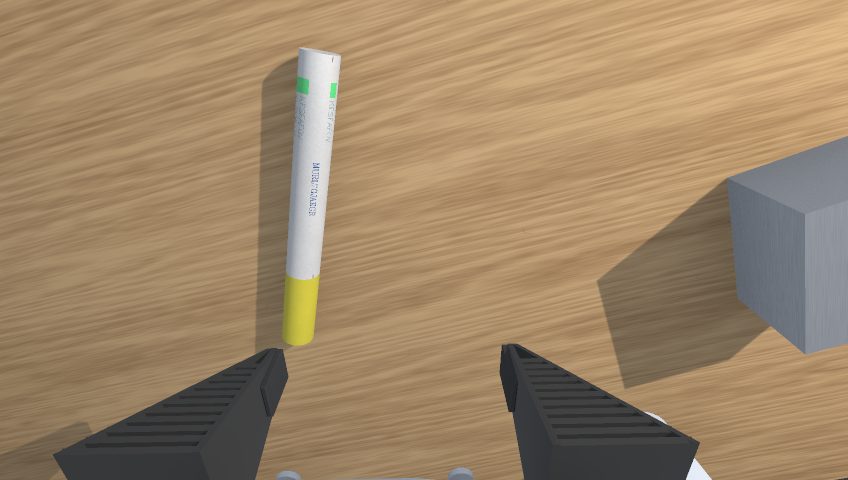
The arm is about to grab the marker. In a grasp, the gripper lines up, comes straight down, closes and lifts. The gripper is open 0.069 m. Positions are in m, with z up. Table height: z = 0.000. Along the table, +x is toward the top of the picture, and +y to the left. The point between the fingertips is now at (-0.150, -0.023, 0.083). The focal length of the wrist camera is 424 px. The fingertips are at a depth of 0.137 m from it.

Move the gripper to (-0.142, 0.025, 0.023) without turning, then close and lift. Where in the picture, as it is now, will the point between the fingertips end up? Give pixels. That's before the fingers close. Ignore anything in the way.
(292, 253)

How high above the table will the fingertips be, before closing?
0.023 m

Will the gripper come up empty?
Yes
